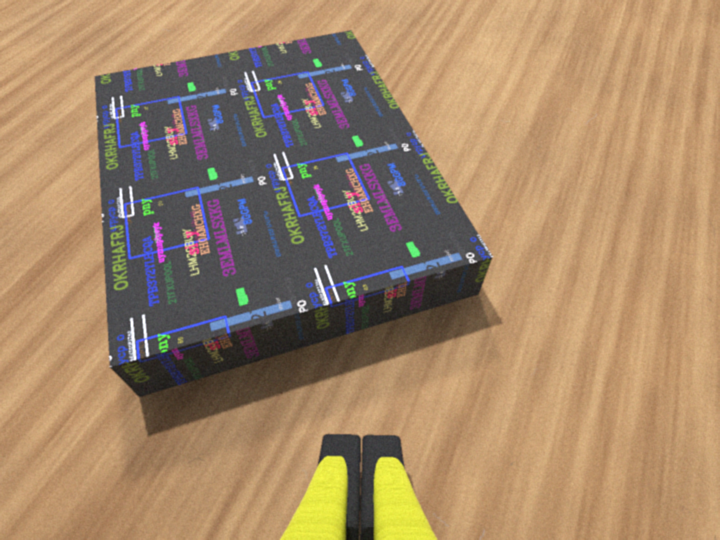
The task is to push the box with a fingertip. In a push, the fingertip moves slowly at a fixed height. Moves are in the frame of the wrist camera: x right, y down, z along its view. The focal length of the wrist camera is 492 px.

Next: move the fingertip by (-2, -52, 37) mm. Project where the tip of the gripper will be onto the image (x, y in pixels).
(353, 254)

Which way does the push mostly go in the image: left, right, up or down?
up

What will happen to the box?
It slides, and turns counterclockwise by about 10° (seen from above).
